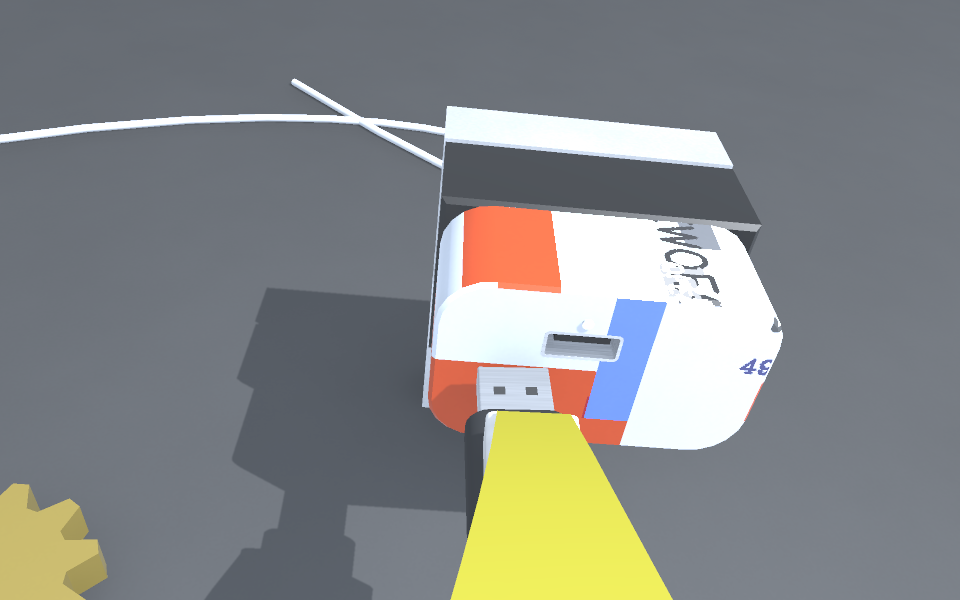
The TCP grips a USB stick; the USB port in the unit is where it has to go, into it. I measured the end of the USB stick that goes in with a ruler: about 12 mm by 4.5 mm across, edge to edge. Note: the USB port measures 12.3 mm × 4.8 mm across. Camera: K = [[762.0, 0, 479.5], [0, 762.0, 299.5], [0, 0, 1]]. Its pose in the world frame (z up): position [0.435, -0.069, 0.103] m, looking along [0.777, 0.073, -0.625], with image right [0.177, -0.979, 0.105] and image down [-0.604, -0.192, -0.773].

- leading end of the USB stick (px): (511, 375)
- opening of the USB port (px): (582, 346)
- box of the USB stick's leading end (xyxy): [476, 365, 548, 385]
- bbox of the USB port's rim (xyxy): [543, 333, 620, 359]
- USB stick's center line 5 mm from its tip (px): (514, 397)
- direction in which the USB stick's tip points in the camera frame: [-0.04, -0.63, 0.78]
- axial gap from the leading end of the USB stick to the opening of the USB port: 2.1 mm
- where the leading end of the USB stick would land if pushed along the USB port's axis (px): (511, 367)
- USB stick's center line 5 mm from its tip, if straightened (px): (512, 397)
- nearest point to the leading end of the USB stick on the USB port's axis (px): (583, 355)

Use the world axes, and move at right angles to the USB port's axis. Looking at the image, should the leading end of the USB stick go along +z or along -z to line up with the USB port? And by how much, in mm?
+z, 6.1 mm

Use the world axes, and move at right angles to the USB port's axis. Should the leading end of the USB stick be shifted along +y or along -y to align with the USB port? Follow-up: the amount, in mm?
-y, 11.0 mm

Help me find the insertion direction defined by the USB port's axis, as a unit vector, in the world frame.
[0.98, 0.18, 0.00]

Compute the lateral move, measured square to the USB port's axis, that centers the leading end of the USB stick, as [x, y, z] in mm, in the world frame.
[2.0, -11.0, 6.1]

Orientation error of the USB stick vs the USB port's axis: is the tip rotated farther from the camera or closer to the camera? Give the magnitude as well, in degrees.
0°

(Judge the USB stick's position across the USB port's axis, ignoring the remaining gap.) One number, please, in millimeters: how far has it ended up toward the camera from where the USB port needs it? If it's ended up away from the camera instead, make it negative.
-3.4 mm

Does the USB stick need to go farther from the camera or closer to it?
Closer to the camera, by 3.4 mm.
